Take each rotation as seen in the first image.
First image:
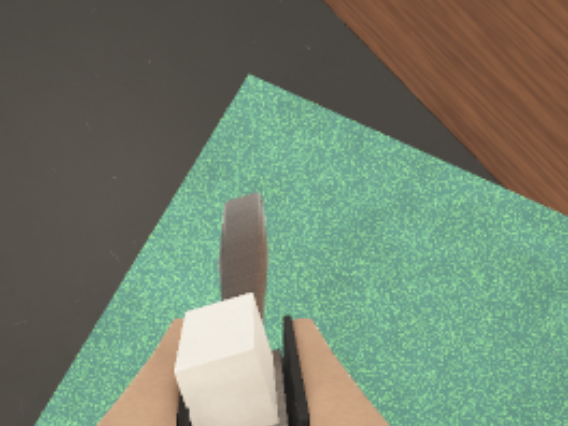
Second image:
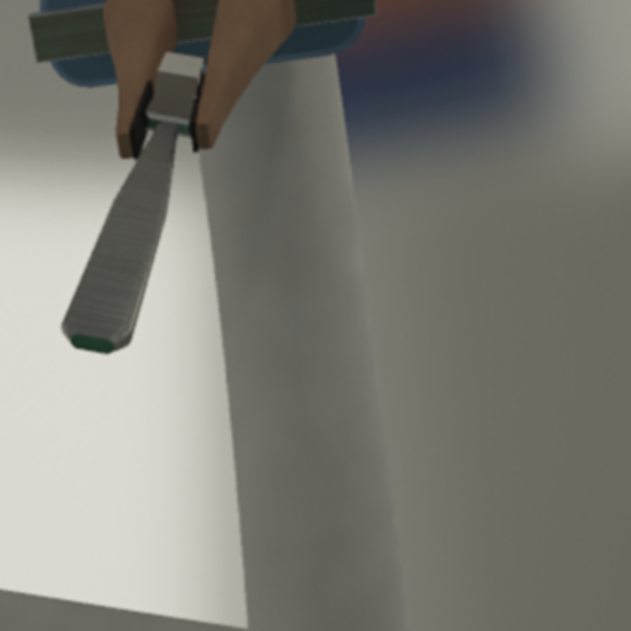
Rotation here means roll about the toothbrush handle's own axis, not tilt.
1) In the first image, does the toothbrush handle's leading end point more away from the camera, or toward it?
away
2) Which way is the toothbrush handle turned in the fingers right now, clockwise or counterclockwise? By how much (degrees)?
counterclockwise, 17°
